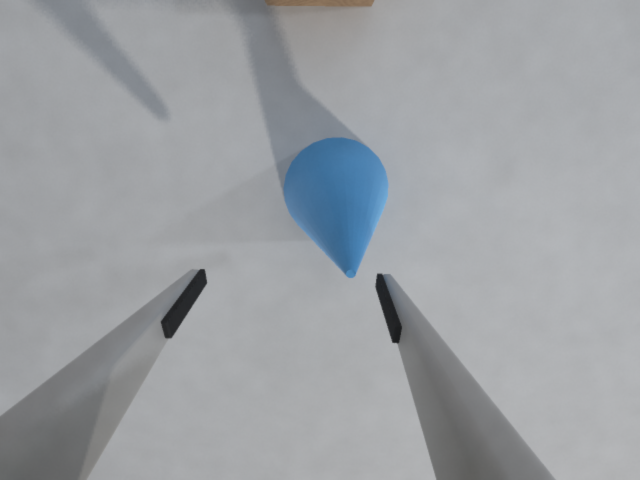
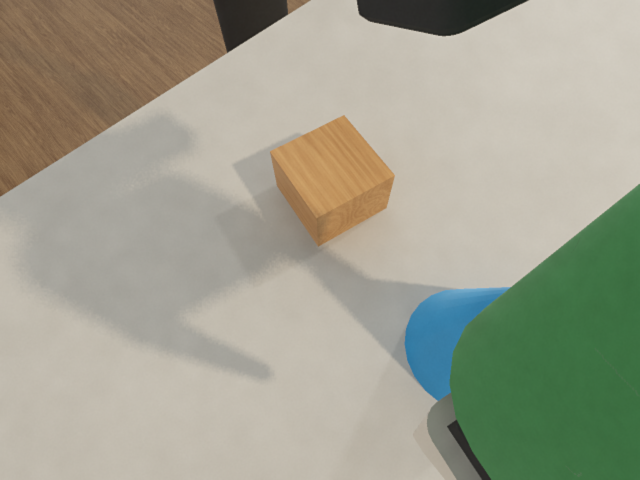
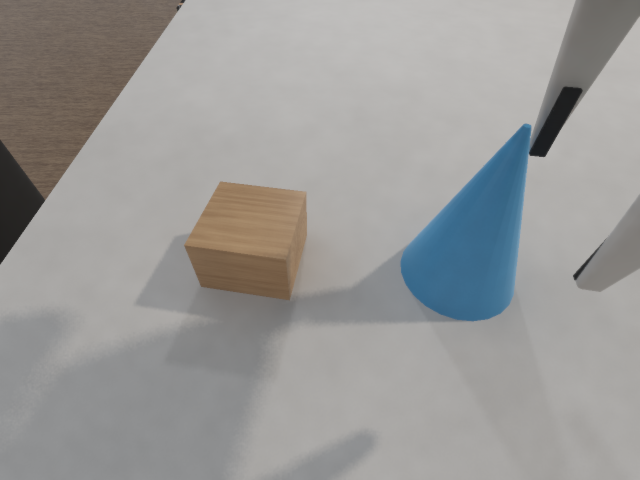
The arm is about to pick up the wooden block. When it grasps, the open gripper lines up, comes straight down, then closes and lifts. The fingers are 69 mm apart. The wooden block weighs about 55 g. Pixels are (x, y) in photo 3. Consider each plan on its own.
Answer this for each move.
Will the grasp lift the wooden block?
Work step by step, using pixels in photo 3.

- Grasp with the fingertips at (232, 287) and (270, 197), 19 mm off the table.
Way in: clear.
The fingers overlap it by 16 mm from their tips.
Width at the pads: 49 mm
Once gripped, the pads press on it head-on.
Weight: about 55 g
Center of mass: (253, 239), 1 mm horizontally from the middle of where it's gripped
The pads can hold that.
Answer: Yes.

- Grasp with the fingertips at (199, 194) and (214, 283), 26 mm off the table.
Way in: clear.
The fingers overlap it by 10 mm from their tips.
They meet a corner or a slope.
That's too steep for friction to hold.
Answer: No.

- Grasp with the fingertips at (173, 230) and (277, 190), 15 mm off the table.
Way in: clear.
The fingers overlap it by 21 mm from their tips.
They meet a corner or a slope.
That's too steep for friction to hold.
Answer: No.
